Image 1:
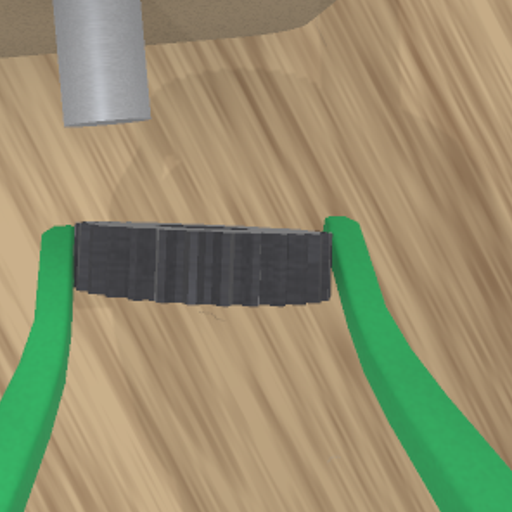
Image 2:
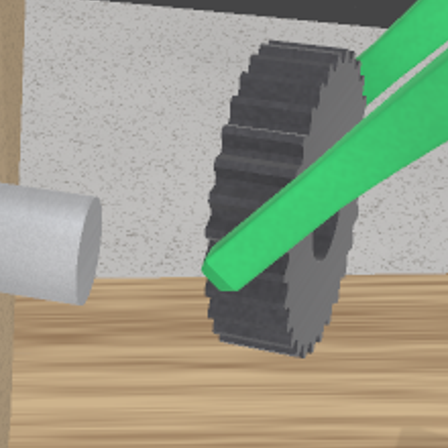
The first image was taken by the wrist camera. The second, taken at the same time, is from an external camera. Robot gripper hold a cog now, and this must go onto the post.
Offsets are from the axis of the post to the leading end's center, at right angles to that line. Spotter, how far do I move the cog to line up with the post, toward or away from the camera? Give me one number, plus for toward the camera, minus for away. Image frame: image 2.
+9 mm

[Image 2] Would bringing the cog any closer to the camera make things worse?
No
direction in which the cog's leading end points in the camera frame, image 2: [-0.86, -0.14, 0.49]
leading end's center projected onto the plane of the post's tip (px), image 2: (114, 173)
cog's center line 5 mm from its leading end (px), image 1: (201, 261)
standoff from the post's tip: 0.017 m
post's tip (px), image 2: (89, 251)
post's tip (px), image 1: (107, 122)

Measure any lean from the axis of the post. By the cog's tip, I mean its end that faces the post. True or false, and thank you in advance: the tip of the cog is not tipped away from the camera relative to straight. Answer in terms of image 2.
False
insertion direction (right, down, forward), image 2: [-0.92, -0.13, 0.37]
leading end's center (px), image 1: (202, 227)
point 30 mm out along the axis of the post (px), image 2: (344, 290)

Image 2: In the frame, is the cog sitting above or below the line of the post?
Above

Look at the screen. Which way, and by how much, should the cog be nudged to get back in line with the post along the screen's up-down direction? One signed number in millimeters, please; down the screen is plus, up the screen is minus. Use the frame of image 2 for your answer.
+10 mm

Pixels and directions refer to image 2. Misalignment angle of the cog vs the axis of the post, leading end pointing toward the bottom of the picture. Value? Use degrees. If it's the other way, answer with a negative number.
-1
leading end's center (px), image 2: (251, 192)
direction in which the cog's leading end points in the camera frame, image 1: [0.04, -1.00, 0.05]
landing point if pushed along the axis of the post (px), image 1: (192, 113)
